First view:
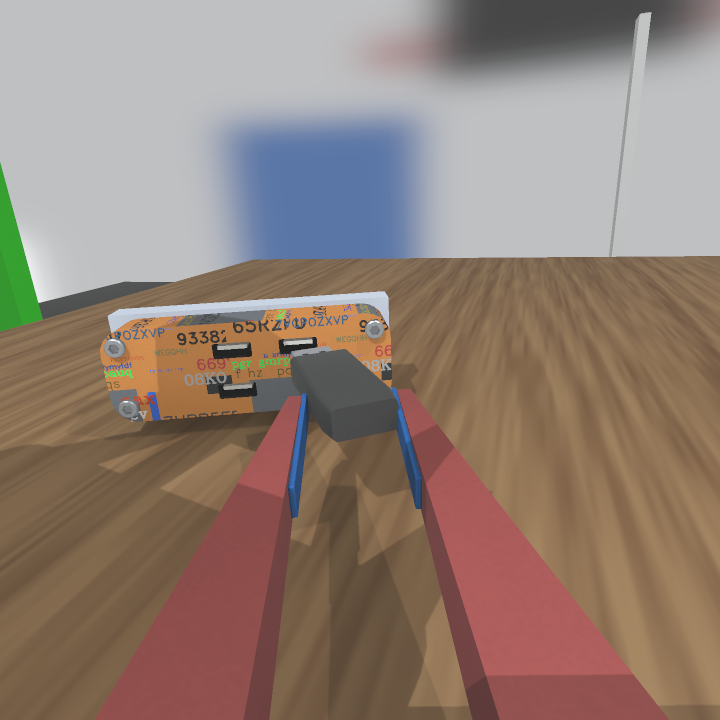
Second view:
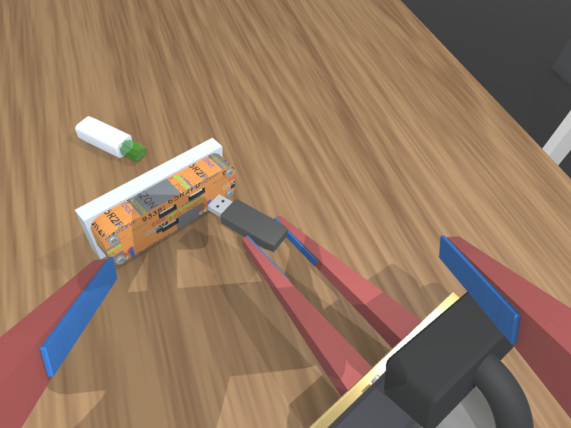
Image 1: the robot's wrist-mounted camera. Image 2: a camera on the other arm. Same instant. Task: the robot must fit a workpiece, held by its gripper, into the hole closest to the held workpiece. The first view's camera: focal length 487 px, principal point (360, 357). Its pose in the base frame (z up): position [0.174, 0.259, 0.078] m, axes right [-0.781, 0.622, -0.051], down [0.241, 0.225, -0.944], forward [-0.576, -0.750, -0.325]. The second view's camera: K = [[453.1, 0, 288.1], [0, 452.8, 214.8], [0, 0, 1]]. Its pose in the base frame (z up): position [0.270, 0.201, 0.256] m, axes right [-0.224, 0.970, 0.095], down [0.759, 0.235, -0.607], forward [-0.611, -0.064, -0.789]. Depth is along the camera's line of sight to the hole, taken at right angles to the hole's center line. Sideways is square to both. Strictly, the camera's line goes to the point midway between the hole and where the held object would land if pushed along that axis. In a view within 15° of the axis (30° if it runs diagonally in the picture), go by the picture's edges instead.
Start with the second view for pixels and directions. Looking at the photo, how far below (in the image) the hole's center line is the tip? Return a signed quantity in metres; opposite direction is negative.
-0.0039

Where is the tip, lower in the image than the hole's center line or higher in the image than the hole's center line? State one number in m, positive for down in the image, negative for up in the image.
-0.0039

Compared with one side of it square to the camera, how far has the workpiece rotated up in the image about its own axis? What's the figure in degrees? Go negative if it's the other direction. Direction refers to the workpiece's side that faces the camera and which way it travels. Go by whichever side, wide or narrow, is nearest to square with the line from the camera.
+32

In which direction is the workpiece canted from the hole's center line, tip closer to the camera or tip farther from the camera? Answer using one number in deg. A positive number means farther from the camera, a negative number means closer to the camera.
-5

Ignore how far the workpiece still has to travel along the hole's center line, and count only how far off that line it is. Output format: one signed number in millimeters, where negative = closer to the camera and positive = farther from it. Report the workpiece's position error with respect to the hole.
1.7
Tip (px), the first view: (310, 355)
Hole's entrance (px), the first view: (298, 345)
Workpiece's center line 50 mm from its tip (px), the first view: (364, 417)
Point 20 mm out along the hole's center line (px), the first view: (295, 365)
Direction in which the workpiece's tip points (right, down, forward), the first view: [-0.33, -0.28, 0.90]
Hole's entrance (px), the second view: (196, 194)
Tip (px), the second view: (213, 201)
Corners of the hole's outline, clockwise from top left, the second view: (188, 196), (204, 187), (205, 192), (188, 201)
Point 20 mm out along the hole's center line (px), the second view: (216, 213)
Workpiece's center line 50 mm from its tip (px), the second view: (279, 239)
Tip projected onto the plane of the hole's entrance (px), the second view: (202, 191)
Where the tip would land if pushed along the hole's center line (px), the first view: (310, 344)
